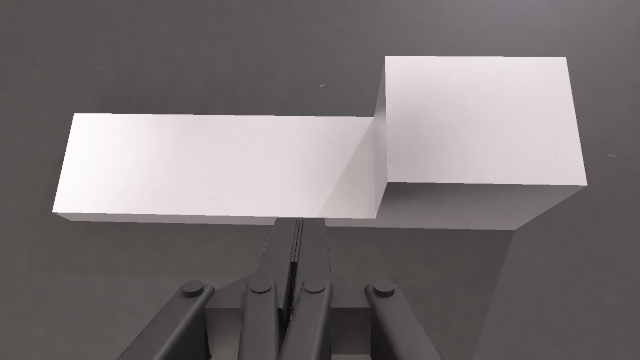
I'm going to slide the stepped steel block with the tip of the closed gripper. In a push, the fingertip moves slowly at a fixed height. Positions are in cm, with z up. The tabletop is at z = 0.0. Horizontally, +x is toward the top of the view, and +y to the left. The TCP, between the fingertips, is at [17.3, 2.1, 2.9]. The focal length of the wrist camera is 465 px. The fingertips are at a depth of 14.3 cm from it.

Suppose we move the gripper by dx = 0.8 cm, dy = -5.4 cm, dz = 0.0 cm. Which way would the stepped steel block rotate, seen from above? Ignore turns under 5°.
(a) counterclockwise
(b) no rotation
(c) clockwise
b

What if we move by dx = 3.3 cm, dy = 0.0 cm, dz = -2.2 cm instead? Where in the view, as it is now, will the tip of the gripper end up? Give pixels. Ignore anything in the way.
[306, 163]

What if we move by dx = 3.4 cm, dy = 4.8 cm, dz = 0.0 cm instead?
[159, 135]

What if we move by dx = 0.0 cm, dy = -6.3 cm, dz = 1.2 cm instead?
[525, 225]
